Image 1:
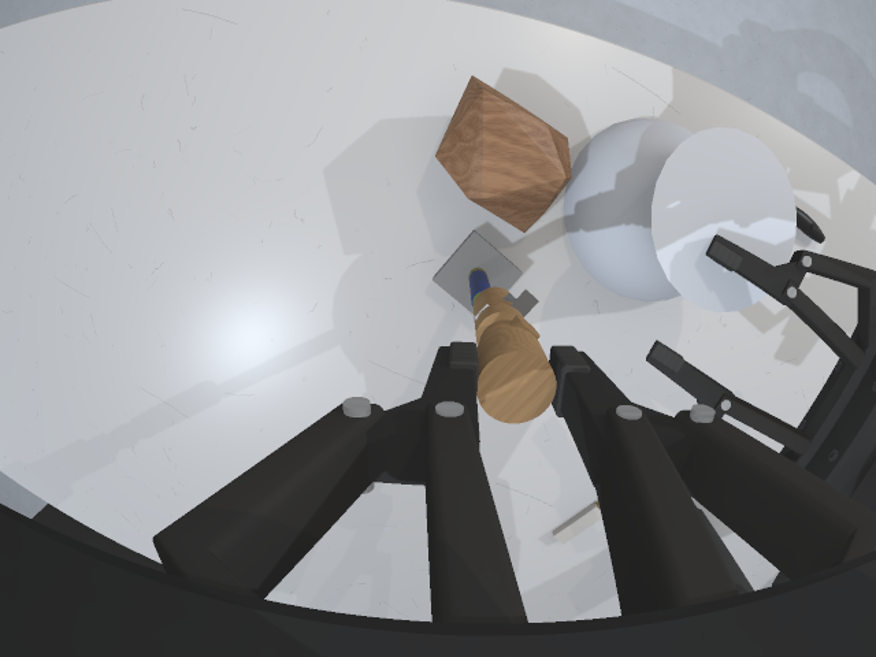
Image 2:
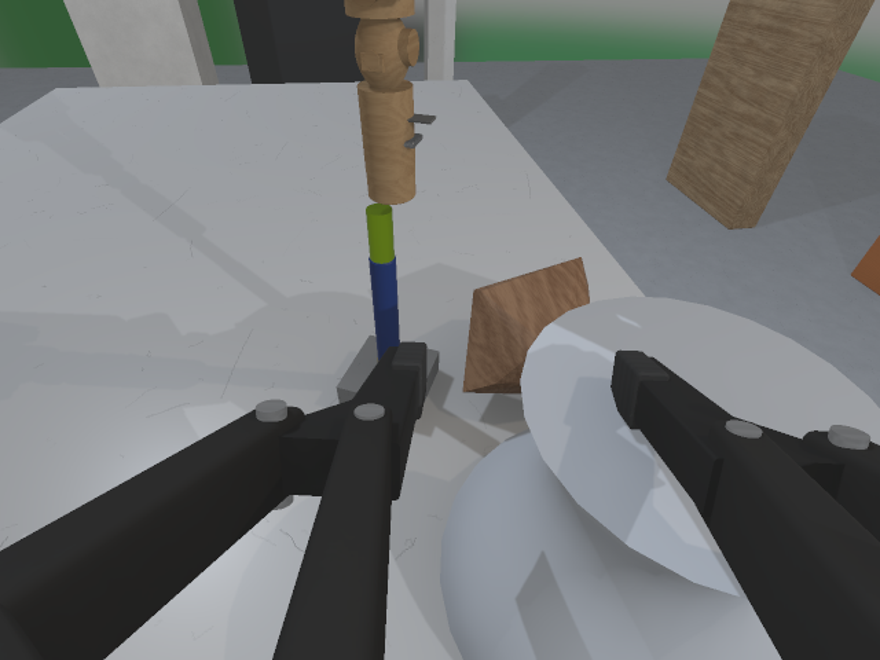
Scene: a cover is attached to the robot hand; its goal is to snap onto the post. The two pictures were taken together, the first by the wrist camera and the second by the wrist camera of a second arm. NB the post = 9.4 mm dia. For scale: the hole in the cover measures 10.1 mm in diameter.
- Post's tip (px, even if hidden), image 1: (485,314)
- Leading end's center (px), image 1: (494,307)
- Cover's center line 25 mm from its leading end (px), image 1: (500,328)
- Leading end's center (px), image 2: (392,194)
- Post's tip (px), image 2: (379,209)
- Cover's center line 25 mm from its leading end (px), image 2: (387,117)
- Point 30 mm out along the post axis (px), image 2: (372,120)
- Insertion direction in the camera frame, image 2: [-0.02, 0.75, 0.66]
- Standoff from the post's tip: 6.2 mm
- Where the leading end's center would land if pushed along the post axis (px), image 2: (393,210)
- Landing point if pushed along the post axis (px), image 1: (493,303)
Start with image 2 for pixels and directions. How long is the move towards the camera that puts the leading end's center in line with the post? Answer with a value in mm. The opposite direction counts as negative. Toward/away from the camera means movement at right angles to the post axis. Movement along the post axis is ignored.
-1.7
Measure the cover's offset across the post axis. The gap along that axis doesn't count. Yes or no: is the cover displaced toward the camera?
Yes
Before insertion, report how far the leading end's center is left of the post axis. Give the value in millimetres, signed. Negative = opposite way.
-4.9
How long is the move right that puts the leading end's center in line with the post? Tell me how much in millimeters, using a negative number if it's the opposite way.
-4.9
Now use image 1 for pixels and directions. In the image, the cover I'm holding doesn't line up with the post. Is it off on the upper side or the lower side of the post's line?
upper
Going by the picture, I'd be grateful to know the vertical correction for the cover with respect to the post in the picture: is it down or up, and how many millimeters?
Down, 4.2 mm
